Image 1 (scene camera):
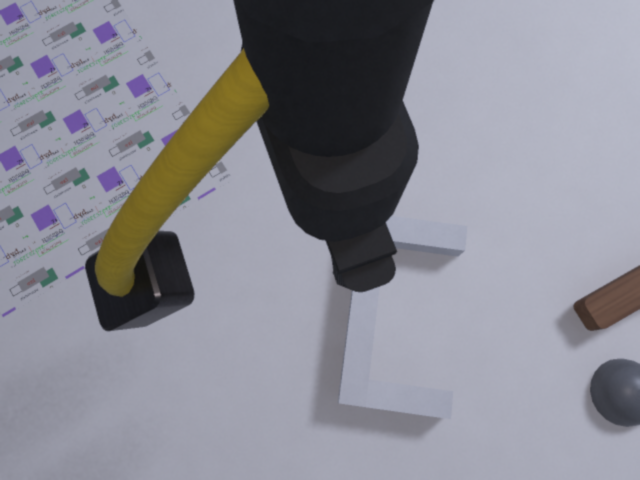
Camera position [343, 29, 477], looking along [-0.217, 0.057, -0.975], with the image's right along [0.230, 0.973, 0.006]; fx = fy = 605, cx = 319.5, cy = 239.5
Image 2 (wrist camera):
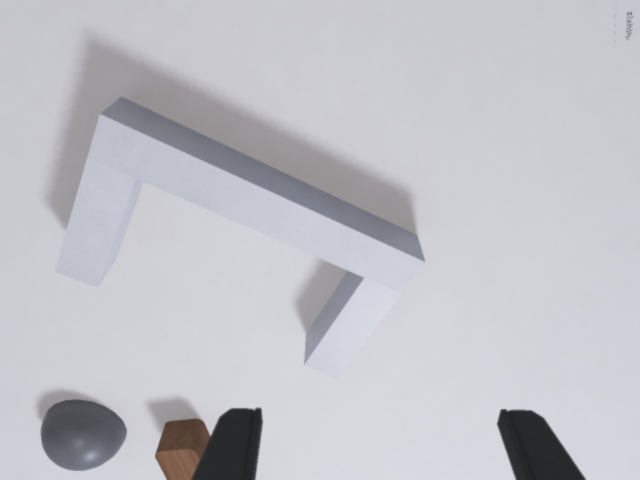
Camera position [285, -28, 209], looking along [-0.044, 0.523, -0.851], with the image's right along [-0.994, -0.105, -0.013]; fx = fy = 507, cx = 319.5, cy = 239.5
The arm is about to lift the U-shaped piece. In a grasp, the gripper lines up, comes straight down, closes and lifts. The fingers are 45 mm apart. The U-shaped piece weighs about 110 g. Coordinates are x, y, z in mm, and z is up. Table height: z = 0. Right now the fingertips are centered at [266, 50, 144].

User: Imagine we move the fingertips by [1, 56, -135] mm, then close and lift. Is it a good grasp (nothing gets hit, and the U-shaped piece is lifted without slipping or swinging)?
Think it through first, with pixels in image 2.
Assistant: Open fingertips: [286, 260] and [381, 260]
Their height above the table: 9 mm
Way in: a finger hits the U-shaped piece at [386, 274].
Answer: No
